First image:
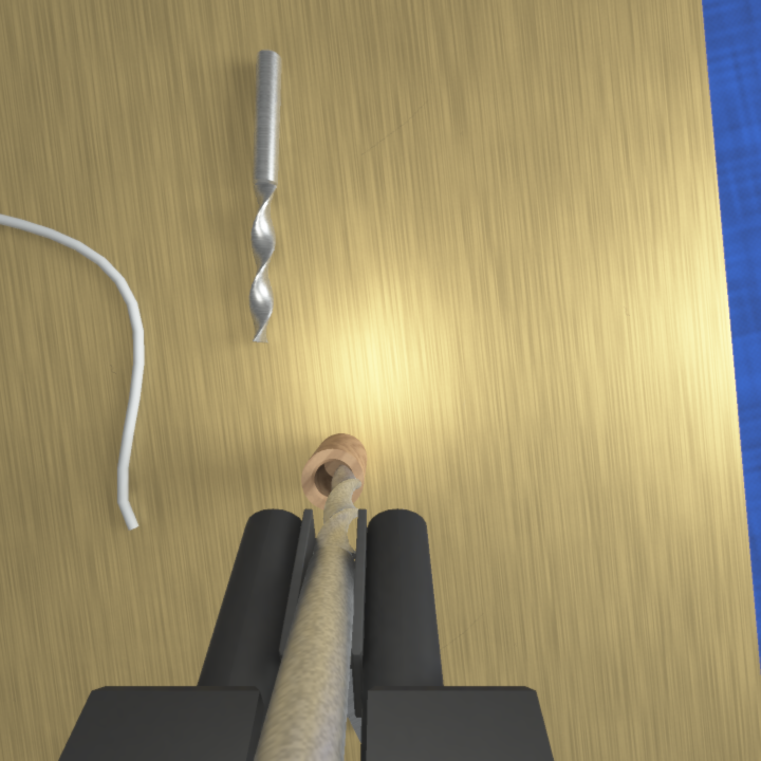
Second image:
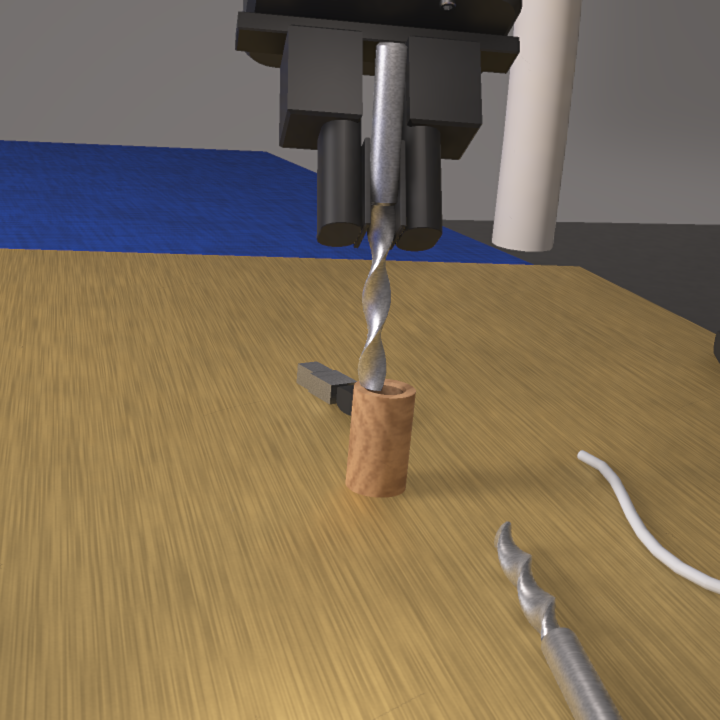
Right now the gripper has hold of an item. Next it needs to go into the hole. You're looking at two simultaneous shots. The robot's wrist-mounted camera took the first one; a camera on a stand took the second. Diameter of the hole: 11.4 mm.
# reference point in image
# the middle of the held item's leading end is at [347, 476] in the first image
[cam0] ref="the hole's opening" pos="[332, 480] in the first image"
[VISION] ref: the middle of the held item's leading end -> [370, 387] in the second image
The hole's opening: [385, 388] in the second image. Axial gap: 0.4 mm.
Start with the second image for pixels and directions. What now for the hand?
Tilt the item's tail end 3 degrees toward the camera, pivoting on its leading end. Shift the item 4.3 mm right and 2.0 mm away from the camera. Then push it straight in.
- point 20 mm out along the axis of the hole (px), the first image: [324, 499]
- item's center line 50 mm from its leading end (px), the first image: [334, 552]
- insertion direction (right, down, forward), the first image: [0.00, -0.03, 1.00]
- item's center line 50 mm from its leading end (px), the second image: [381, 224]
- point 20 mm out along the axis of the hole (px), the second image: [391, 325]
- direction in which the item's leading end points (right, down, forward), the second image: [-0.06, 0.97, 0.24]
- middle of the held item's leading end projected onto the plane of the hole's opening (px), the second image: [370, 388]
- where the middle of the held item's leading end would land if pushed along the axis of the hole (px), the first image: [347, 476]
